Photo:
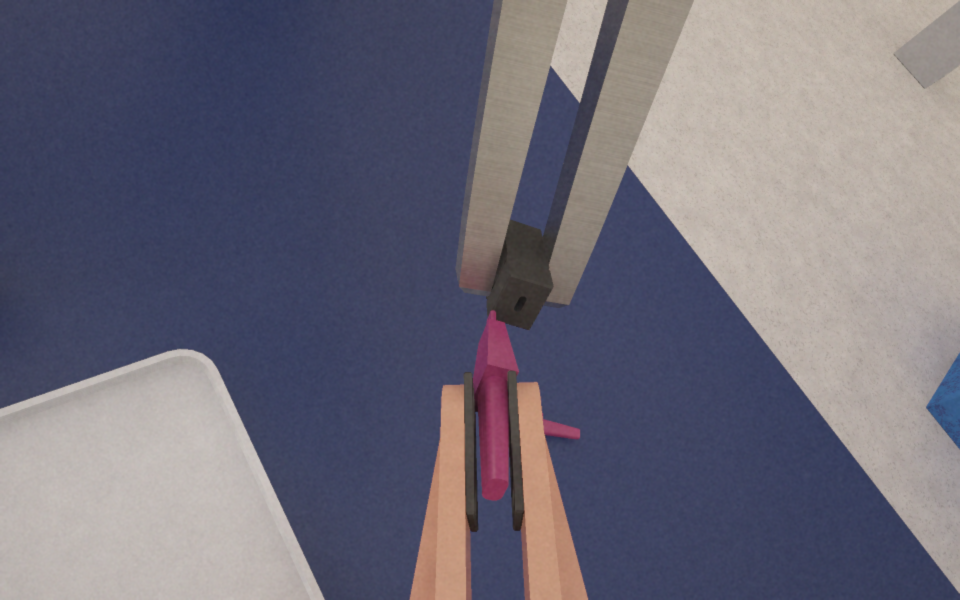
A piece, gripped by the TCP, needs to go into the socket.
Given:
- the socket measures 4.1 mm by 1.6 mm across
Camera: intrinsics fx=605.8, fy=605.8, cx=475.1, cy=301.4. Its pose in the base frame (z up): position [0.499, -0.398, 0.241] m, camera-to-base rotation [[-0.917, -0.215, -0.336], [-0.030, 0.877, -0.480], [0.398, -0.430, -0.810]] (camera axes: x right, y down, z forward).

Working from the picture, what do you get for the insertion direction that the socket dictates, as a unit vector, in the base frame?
[-0.12, -0.91, -0.40]

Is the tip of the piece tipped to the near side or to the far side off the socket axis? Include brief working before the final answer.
If it were straight, the piece would be seen about 38° from end-on
It's seen about 37° from end-on
Its tail end leans 38 - 37 = 1° to the near side, so its tip points to the far side
So: Far side

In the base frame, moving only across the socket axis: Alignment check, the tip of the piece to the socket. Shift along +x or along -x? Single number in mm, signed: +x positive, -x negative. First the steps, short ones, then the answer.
Move right ≈ 6.1 mm, along [-0.87, -0.10, 0.48]
Move to the far side ≈ -1.0 mm, along [-0.48, 0.41, -0.78]
x: 6.1 × -0.87 + -1.0 × -0.48 = -4.8 mm
So: -4.8

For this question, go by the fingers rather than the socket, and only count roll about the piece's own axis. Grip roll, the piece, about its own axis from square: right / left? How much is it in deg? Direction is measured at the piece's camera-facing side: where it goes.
20° right

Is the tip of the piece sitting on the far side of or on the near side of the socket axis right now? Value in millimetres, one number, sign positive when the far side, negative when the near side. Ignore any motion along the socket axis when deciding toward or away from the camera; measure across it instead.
1.0

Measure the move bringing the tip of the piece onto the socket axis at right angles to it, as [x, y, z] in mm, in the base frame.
[-4.8, -1.0, 3.8]

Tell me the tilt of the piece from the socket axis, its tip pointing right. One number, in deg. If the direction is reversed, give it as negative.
2

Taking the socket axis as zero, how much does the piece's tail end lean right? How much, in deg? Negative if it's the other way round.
-2

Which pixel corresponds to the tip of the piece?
[491, 316]

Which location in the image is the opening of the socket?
[520, 304]

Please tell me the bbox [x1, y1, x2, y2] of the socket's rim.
[513, 296, 526, 311]

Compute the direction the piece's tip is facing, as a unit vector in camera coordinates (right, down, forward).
[0.01, -0.58, 0.82]

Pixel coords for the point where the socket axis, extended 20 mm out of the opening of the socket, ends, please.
[530, 372]

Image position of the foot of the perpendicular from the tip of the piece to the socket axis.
[521, 309]

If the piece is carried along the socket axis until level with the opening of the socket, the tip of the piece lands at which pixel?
[490, 311]

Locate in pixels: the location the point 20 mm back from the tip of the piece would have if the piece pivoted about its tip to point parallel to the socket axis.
[496, 387]
